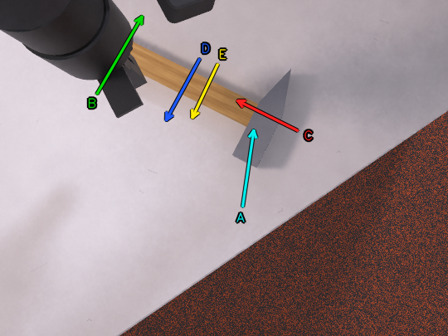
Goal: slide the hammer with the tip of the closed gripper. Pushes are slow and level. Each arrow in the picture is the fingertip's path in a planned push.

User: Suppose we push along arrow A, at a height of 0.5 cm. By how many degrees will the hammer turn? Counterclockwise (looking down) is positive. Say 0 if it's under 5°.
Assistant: 0

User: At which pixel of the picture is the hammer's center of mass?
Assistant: [254, 119]

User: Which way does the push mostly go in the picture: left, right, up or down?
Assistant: up

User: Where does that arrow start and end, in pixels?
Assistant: From [242, 206] to [253, 130]
